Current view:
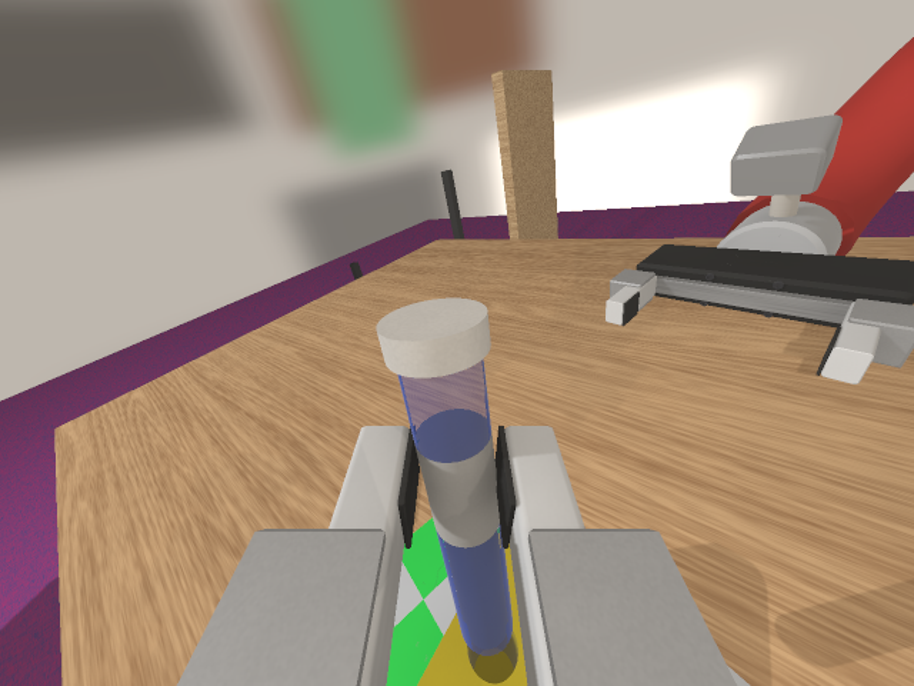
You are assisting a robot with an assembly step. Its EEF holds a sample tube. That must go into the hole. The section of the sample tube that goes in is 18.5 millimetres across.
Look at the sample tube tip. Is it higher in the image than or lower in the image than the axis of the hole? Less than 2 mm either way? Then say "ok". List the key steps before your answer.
Leading end at (486,623), hole at (492,647)
Gap along the axis ≈ 18.0 mm
Pushed straight in, it lands at (487,637)
Its miss has a component of 10.3 px toward the top of the picture
Scale that way ≈ 3.49 px/mm
Offset = 10.3 / 3.49 = 3.0 mm
Answer: Higher
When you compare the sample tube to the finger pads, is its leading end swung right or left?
Right
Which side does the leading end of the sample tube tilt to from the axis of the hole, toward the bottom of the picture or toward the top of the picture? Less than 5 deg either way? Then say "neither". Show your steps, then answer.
Leading end at (486,623)
50 mm back along its center line: (470,532)
If it were straight, that would be at (481,567)
The difference has a component of 36.3 px toward the top of the picture
At about 4.0 px/mm, that's 36.3 / 4.0 = 9.1 mm
Its back end leans asin(9.1 / 50) = 10° that way, so its leading end points toward the bottom of the picture
Answer: Down
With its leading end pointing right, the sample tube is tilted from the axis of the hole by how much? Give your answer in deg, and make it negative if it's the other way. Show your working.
Leading end at (486,623)
50 mm back along its center line: (470,532)
If it were straight, that would be at (481,567)
The difference has a component of 10.0 px left
At about 3.62 px/mm, that's 10.0 / 3.62 = 2.8 mm
Its back end leans asin(2.8 / 50) = 3° that way, so its leading end points right
Answer: 3
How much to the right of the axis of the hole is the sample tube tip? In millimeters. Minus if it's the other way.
-1.6
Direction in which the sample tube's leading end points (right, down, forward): [0.13, 0.89, 0.43]
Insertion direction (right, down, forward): [0.08, 0.81, 0.59]
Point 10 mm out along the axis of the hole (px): (492,640)
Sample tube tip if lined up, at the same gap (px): (491,634)
